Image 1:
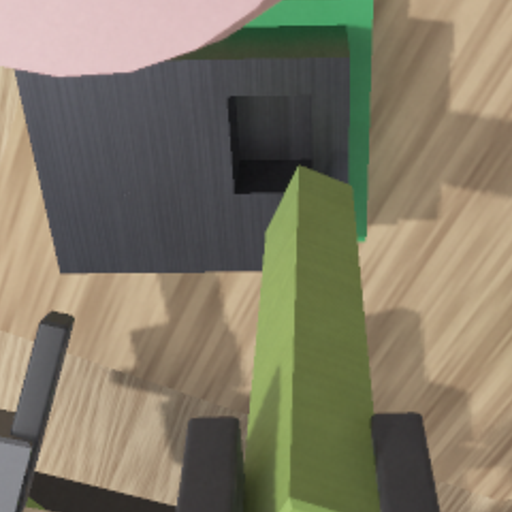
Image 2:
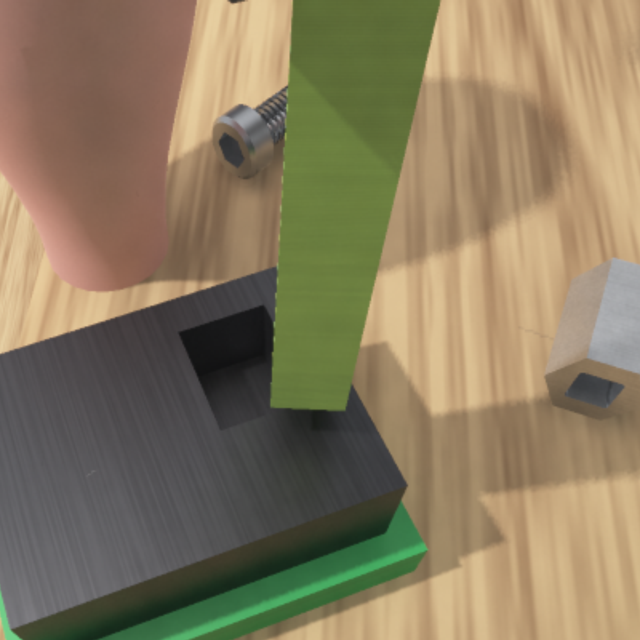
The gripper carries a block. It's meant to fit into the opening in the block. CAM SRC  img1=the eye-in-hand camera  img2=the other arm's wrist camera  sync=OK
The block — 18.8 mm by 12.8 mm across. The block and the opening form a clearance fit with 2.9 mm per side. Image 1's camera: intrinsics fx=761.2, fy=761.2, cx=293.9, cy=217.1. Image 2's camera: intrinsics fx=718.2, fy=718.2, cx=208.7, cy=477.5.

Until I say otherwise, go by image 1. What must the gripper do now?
Turn the block 25 degrees counterclockwise, as seen from its back end. Shift the block 9 mm left and 10 mm towards the camera. Then slide it straight in.
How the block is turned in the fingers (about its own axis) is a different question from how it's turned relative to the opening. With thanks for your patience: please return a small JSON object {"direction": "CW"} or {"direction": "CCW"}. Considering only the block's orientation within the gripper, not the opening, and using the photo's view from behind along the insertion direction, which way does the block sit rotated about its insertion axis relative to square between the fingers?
{"direction": "CW"}
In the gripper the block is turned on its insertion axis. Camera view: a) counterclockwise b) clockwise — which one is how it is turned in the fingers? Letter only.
b
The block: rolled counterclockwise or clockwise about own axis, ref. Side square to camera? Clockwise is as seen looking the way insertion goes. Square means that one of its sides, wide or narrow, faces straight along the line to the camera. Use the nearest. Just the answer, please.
clockwise
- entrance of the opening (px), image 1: [271, 146]
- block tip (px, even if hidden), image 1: [308, 207]
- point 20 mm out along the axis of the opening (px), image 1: [267, 189]
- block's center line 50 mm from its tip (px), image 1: [307, 357]
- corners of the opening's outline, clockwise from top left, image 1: [226, 96], [311, 95], [312, 192], [234, 193]
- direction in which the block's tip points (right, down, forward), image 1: [0.02, -0.52, 0.85]
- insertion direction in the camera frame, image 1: [0.02, -0.52, 0.85]
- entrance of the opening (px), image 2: [243, 364]
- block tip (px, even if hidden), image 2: [308, 366]
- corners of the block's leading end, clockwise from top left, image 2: [278, 327], [340, 329], [339, 409], [274, 406]
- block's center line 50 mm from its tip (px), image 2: [341, 118]
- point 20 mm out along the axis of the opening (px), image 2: [242, 296]
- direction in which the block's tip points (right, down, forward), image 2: [0.05, 0.44, 0.90]
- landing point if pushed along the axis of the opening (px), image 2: [304, 394]
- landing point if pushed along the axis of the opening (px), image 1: [308, 187]
